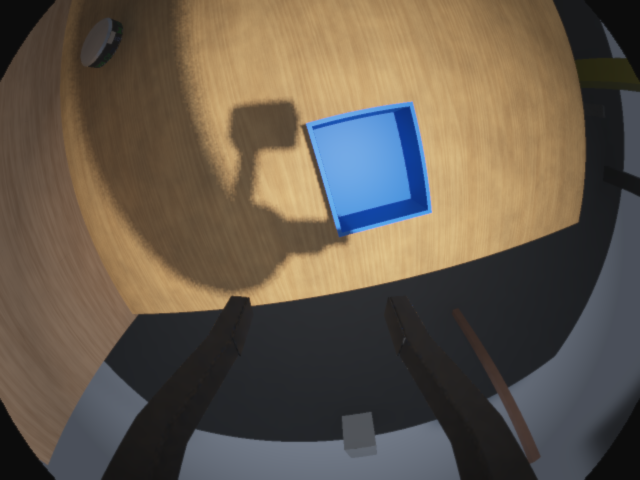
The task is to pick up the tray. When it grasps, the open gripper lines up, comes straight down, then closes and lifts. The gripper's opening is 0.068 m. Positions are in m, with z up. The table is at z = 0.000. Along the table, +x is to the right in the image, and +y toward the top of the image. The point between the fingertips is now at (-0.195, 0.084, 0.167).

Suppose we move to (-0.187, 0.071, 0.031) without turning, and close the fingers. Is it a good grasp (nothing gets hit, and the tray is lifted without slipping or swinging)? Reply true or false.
false

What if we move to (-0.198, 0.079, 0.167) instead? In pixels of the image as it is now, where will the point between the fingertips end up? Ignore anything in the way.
(313, 315)

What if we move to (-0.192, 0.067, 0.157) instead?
(323, 317)

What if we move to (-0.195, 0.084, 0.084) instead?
(318, 238)

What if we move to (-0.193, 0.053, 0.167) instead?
(321, 347)

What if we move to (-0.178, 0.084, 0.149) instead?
(348, 286)

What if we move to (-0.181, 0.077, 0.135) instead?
(340, 282)

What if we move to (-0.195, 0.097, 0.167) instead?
(318, 287)
